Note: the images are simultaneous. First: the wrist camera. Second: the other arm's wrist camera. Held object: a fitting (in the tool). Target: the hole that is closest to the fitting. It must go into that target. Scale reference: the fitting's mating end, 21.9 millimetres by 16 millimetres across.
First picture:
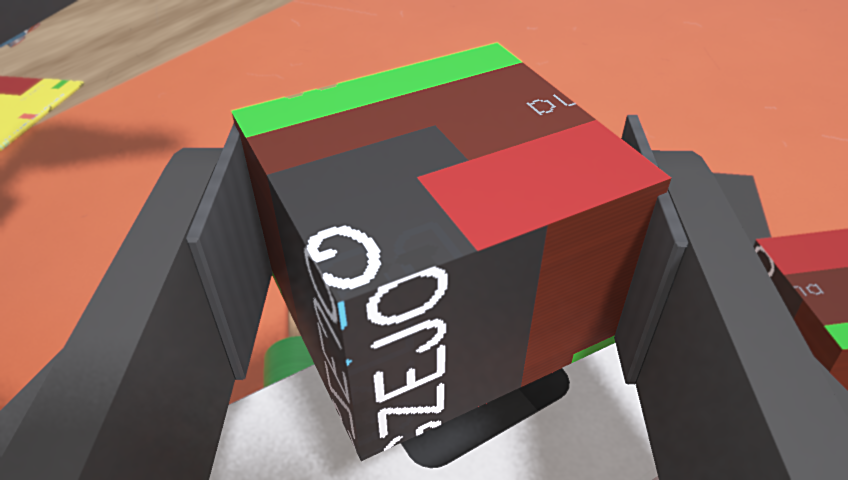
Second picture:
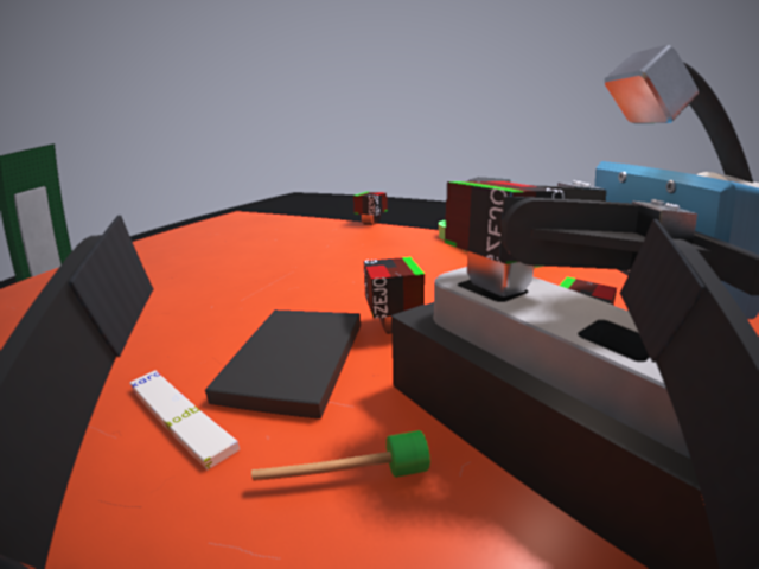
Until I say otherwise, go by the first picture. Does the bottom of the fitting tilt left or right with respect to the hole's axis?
left
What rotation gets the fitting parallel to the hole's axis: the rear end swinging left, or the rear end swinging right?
left
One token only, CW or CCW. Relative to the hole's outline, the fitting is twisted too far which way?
CW
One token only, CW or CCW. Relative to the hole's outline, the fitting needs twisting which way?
CCW
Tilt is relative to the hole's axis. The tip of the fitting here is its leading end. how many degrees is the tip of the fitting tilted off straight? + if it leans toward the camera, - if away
-2.5°
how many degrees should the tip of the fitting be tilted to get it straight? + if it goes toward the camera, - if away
+2.5°
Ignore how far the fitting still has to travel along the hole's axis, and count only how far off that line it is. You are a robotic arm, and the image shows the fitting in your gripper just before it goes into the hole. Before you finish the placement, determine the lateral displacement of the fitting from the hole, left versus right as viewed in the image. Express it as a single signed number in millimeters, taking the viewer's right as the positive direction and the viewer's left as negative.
-4.2 mm
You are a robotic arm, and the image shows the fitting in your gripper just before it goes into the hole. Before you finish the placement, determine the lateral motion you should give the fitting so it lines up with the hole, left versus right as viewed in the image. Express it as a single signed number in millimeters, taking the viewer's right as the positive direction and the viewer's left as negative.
+4.2 mm
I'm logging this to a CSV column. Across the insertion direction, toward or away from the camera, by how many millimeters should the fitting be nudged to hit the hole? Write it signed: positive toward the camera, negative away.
-0.7
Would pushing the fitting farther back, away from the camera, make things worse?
No
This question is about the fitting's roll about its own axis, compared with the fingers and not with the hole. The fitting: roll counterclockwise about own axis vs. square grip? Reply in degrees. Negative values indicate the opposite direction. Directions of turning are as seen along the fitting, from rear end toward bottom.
28.3
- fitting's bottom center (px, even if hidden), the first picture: (434, 375)
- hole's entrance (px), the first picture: (465, 379)
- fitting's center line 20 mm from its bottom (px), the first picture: (435, 272)
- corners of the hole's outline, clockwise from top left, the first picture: (354, 372), (498, 302), (580, 387), (423, 478)
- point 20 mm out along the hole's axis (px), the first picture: (464, 274)
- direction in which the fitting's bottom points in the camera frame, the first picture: [0.01, 0.73, 0.69]
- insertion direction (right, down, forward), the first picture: [0.04, 0.76, 0.65]
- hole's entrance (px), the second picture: (492, 287)
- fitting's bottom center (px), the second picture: (498, 286)
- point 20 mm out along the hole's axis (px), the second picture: (495, 237)
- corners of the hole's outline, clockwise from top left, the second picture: (453, 284), (485, 274), (532, 291), (501, 304)
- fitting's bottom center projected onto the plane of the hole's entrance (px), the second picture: (497, 291)
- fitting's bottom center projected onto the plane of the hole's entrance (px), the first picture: (434, 384)
